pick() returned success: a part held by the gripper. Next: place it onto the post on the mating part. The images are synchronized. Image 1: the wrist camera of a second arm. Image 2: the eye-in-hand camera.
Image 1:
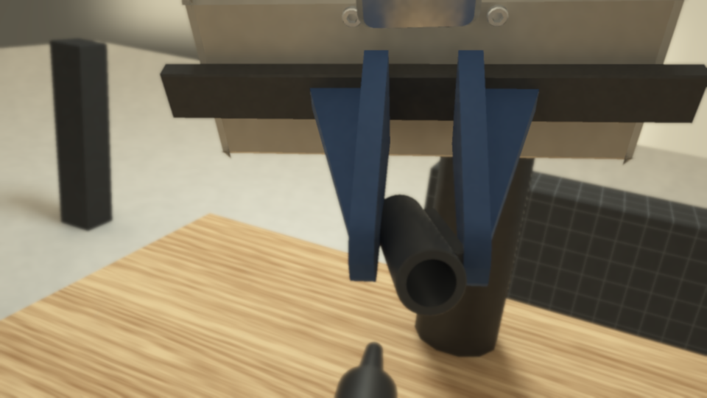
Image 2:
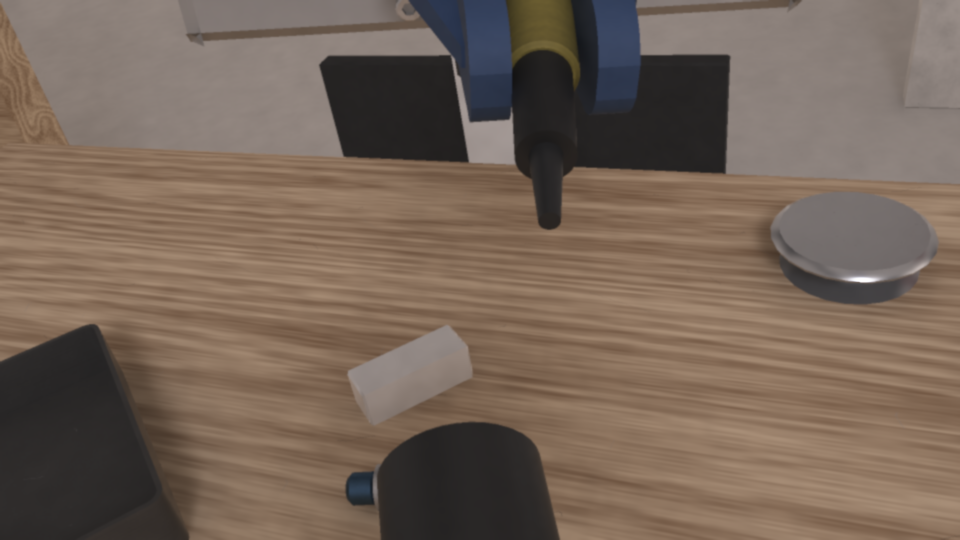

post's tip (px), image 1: (374, 350)
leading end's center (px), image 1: (431, 283)
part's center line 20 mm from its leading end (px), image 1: (413, 247)
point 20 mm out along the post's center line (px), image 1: (383, 292)
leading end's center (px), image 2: (459, 469)
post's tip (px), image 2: (549, 221)
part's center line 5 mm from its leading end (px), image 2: (468, 530)
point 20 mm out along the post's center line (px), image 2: (558, 383)
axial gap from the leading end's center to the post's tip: 28 mm
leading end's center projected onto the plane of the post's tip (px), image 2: (470, 227)
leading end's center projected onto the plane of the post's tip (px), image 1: (434, 359)

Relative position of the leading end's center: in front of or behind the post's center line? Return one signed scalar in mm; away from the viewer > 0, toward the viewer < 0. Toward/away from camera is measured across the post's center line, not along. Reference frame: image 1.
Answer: 1

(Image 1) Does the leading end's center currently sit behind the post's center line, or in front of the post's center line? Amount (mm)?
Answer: 1 mm behind
